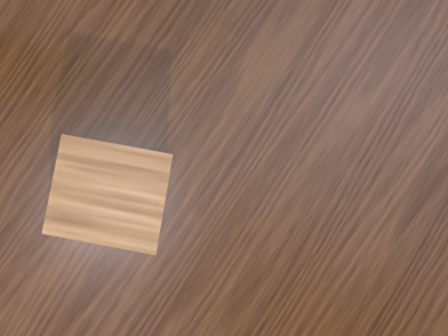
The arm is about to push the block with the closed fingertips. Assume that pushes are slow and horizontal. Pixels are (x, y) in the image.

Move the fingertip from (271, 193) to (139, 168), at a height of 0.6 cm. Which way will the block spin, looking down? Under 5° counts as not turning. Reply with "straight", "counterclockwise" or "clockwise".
counterclockwise
